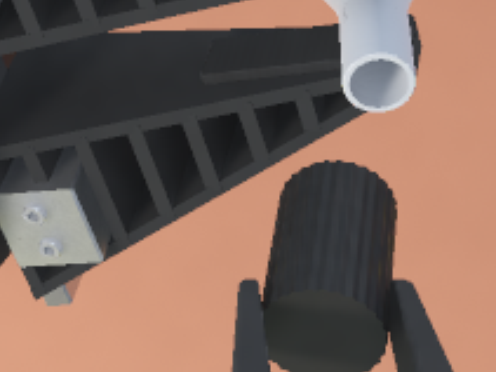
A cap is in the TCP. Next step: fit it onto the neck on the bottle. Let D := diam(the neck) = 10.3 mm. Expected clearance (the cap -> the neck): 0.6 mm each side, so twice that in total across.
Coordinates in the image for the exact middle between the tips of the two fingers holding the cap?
x=322, y=296
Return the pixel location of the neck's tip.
x=379, y=83
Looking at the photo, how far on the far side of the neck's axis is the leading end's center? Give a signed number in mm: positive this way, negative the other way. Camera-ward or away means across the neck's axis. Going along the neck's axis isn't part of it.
3.8
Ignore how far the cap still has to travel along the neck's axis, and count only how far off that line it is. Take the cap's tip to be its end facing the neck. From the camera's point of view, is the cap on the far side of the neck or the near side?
The far side
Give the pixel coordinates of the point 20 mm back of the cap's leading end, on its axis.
x=324, y=310
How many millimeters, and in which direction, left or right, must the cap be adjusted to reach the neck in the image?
6.7 mm, right
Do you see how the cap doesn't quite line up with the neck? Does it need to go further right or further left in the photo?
It needs to go further right.
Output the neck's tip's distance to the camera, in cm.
20.5 cm
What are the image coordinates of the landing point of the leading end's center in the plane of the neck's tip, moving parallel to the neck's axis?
x=333, y=109
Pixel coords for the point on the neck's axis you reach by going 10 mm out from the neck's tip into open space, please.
x=383, y=126
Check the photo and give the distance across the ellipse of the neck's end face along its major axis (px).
74 px
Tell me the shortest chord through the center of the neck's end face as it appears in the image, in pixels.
59 px
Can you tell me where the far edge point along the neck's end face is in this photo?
x=380, y=112
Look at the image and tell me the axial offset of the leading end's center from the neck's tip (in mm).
21.8 mm
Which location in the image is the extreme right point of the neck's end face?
x=416, y=81
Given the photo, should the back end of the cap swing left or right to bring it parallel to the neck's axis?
right
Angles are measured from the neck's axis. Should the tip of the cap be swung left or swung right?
It should be swung left.
